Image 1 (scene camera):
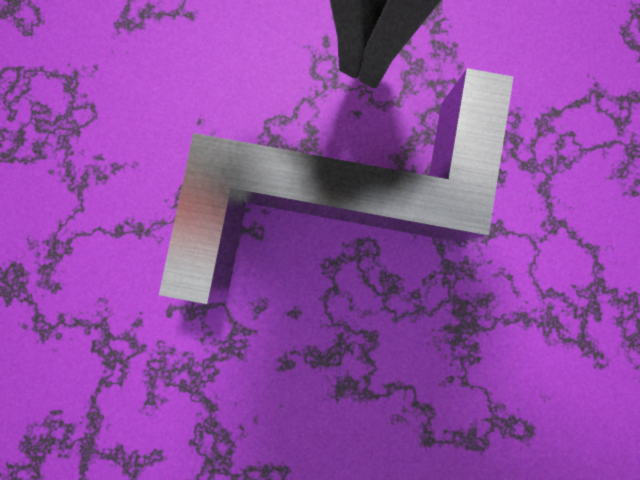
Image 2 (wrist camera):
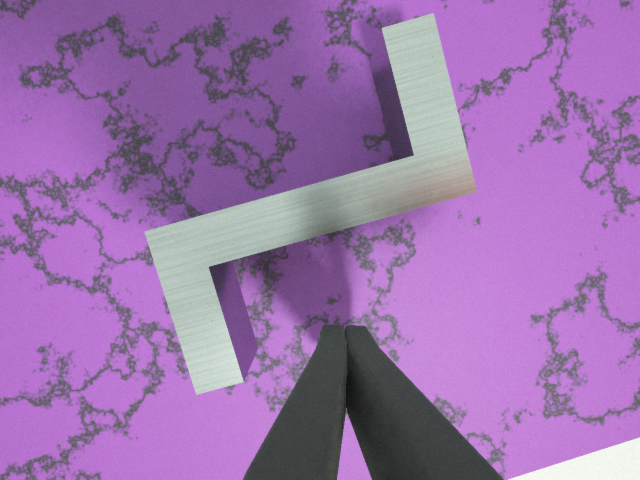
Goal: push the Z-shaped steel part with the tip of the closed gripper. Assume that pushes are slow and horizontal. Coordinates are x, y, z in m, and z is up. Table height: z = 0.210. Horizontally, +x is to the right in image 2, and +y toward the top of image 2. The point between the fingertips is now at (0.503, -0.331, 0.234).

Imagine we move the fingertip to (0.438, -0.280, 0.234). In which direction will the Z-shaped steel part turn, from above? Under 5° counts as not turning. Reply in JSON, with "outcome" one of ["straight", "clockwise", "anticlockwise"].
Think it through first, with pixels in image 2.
The push goes from (343, 356) to (164, 221).
In image 2, it goes mostly left.
The center of mass is at (311, 210).
The push's line passes below the center of mass.
Pushing left, below the center of mass, turns it clockwise.
Answer: {"outcome": "clockwise"}

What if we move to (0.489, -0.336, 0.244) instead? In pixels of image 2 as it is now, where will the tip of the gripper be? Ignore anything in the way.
(306, 380)

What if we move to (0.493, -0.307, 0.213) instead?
(316, 281)

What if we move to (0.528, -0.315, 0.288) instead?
(457, 375)
